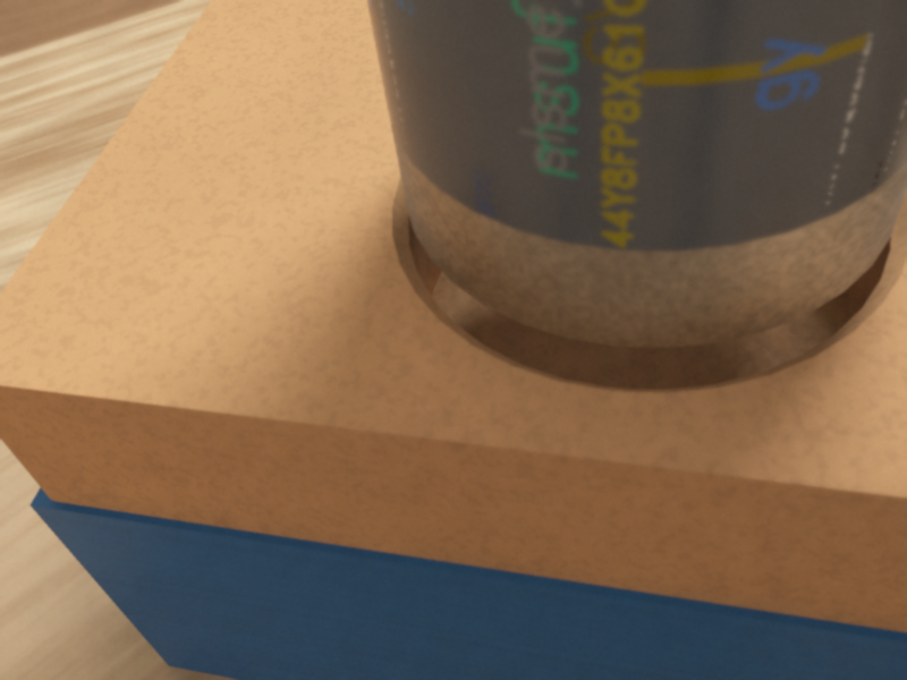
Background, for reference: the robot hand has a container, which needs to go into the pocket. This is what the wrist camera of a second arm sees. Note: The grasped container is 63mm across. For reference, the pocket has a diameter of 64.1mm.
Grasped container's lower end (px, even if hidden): (642, 176)
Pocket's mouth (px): (640, 193)
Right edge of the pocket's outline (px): (892, 198)
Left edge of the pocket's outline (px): (410, 188)
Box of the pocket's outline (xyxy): [408, 59, 894, 378]
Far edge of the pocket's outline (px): (647, 59)
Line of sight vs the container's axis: 50°
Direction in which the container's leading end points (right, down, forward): [0.11, 0.65, 0.75]
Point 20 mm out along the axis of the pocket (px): (646, 64)
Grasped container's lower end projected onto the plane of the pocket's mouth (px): (641, 193)
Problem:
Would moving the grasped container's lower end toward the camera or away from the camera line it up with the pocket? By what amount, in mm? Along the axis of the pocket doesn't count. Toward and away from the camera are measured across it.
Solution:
0.0 mm
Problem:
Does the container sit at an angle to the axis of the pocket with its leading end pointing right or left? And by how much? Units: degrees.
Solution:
0°
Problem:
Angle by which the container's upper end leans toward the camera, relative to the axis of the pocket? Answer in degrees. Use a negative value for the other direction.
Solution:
0
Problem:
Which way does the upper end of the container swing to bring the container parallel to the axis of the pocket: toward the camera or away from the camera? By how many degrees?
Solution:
0°
